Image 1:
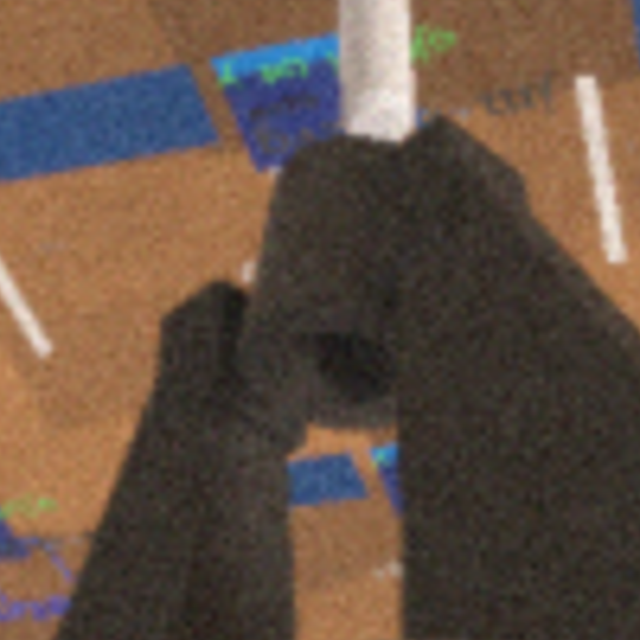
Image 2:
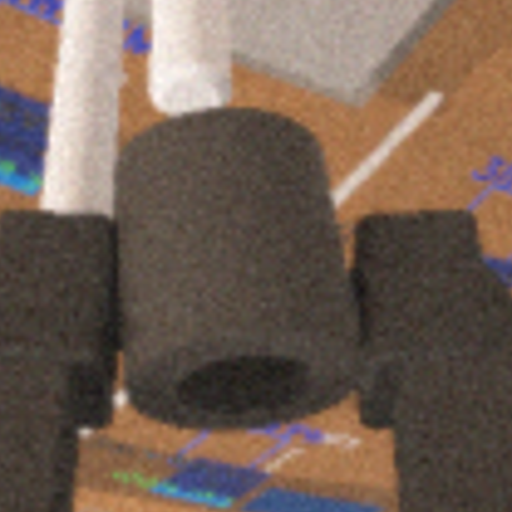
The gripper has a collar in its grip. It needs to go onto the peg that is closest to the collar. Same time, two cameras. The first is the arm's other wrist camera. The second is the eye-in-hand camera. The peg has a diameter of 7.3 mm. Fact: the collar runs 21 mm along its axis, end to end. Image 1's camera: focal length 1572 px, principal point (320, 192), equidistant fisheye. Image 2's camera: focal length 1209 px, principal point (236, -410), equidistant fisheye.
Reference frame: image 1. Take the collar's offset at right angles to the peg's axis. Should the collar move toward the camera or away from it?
toward
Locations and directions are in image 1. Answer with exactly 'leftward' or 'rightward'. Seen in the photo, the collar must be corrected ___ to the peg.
rightward
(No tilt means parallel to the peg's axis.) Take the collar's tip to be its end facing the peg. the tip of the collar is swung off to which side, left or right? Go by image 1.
right
